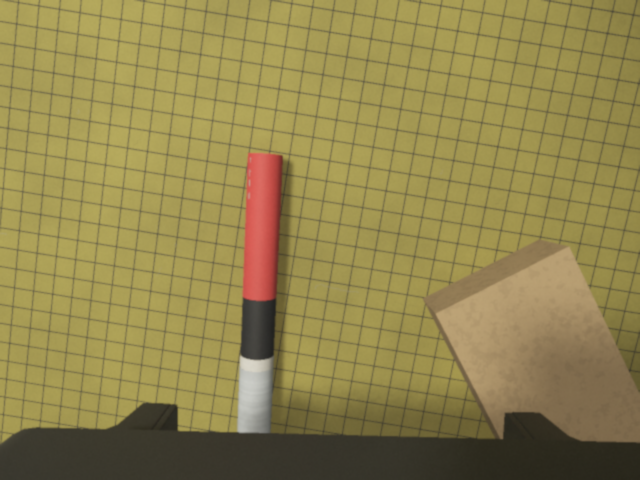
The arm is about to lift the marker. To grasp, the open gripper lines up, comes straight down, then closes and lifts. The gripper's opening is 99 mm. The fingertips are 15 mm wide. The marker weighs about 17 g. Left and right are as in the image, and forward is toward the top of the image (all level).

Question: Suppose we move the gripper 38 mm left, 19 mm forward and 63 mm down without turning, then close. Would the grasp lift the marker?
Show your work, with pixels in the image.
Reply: Open fingertips: [138, 309] and [362, 314]
Their height above the table: 23 mm
Way in: clear.
Between the pads: nothing. They close 7 mm short of it.
Answer: No
